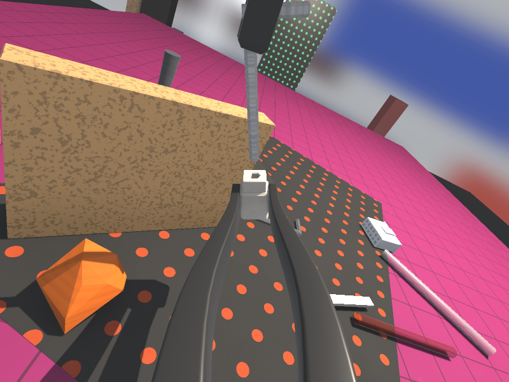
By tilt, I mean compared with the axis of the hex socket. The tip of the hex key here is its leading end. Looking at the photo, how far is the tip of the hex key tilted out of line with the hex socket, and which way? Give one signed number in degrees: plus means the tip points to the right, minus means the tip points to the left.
2°
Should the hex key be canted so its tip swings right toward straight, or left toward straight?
Left
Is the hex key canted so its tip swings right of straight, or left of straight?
Right
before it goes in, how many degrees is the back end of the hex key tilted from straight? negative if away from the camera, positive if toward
+3°
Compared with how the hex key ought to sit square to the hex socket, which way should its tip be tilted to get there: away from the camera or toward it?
Toward it
